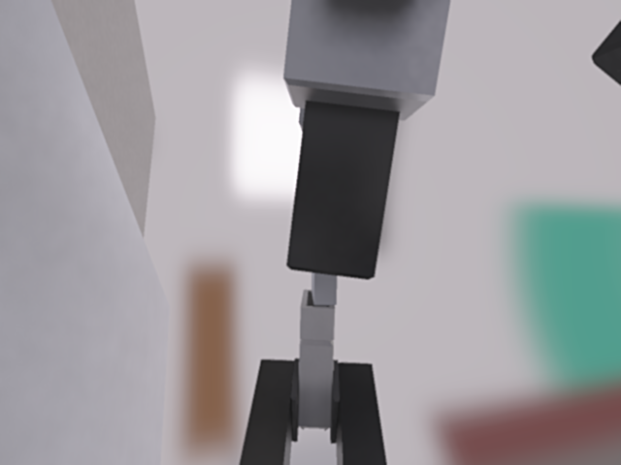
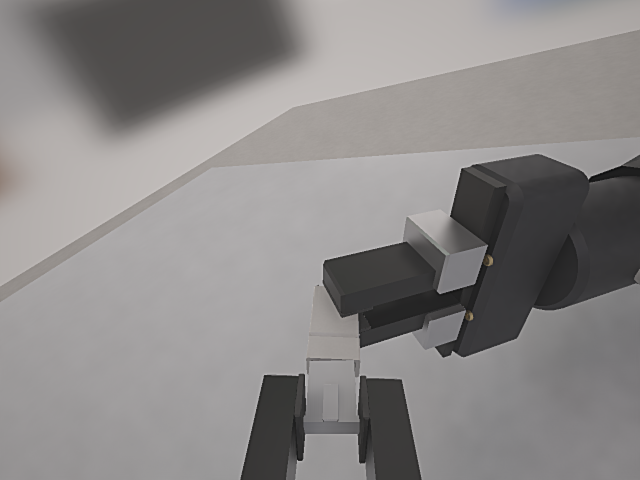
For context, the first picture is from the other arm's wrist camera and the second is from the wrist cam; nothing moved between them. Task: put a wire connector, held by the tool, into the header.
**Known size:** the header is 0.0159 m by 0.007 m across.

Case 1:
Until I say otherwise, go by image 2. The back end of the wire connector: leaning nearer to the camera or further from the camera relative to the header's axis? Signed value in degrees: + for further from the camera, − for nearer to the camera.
0.8

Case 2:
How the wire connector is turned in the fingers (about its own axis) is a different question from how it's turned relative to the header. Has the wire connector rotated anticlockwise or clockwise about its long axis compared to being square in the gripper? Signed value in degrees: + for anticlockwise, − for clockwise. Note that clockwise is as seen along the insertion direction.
4.6

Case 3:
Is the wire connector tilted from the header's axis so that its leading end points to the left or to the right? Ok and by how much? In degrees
1.1° left

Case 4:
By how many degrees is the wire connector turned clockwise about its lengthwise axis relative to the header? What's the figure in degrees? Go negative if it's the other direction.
-4.6

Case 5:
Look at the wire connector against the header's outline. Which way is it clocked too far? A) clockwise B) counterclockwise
B

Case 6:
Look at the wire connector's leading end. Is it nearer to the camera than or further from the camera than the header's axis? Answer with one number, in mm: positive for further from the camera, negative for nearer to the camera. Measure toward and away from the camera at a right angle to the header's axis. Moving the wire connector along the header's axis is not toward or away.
-1.6

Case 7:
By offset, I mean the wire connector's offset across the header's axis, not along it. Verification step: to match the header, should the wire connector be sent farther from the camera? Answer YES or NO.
YES

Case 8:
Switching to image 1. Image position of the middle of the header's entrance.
[318, 298]

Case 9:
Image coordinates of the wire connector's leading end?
[323, 297]

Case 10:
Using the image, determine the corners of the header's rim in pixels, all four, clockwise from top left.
[308, 290], [328, 291], [329, 306], [306, 306]

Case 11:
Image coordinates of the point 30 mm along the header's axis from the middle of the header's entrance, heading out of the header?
[320, 204]

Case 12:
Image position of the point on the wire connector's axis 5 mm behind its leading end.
[323, 282]

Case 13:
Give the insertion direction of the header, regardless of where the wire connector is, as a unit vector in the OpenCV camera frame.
[-0.03, 0.99, 0.11]

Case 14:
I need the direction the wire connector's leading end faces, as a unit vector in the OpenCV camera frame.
[-0.01, 0.99, 0.13]

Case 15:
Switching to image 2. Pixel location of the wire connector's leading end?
[332, 365]

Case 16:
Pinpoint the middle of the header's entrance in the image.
[333, 367]

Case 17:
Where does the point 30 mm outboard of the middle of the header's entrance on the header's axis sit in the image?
[329, 459]

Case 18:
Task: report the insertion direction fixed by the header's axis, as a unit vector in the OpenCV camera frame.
[0.06, -0.57, 0.82]

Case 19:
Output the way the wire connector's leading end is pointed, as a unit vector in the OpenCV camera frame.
[0.04, -0.58, 0.81]

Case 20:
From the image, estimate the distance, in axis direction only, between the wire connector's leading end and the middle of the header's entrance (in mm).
0.3

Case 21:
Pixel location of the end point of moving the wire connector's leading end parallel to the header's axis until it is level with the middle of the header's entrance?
[332, 364]

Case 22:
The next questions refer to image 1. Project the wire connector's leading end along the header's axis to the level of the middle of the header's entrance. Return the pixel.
[323, 298]
